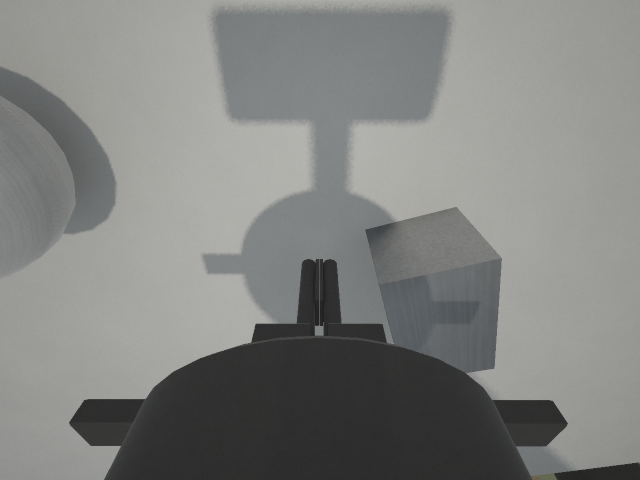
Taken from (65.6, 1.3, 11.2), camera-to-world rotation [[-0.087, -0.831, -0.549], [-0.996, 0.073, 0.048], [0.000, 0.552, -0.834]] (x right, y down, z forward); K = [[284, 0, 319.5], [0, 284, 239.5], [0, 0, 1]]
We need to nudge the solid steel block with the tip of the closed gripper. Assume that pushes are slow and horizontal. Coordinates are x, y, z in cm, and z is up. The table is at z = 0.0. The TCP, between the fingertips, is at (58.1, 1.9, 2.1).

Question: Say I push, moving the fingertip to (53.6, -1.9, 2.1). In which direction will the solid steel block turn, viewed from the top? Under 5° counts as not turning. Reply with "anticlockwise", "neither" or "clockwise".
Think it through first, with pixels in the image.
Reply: The push goes from (319, 271) to (403, 334).
In the image, it goes mostly right.
The center of mass is at (429, 298).
The push's line passes below the center of mass.
Pushing right, below the center of mass, turns it counterclockwise.
Answer: anticlockwise
